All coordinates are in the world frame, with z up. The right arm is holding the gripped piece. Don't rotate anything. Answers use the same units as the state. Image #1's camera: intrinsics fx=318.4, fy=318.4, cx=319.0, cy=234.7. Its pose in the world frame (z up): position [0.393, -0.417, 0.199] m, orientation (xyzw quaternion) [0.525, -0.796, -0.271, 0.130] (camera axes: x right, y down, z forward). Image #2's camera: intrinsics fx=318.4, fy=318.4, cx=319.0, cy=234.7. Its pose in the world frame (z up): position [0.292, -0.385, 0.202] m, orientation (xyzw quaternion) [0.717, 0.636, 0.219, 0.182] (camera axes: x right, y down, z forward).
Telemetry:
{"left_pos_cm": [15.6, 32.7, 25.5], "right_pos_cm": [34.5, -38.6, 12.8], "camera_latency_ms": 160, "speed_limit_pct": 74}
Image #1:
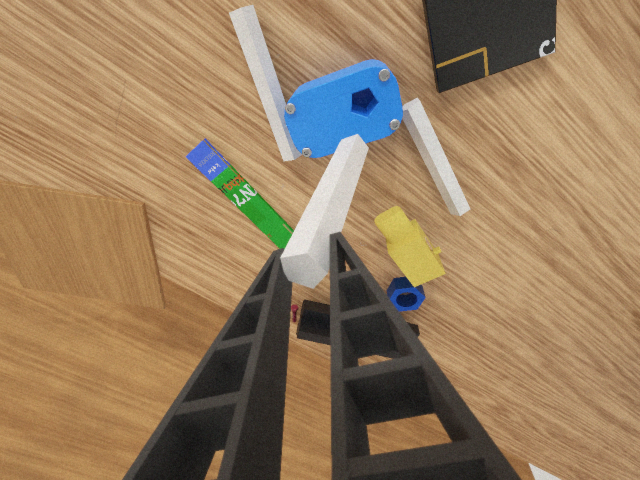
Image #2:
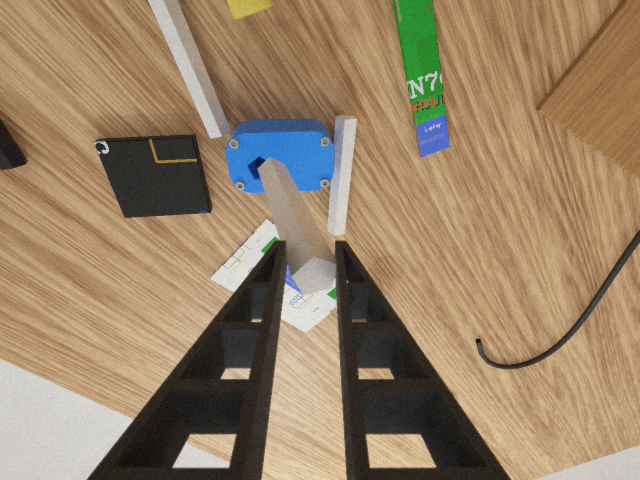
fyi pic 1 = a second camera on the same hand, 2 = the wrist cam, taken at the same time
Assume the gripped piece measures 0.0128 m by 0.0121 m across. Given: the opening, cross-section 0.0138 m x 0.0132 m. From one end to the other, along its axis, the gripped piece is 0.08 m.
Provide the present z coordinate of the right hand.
12.8 cm
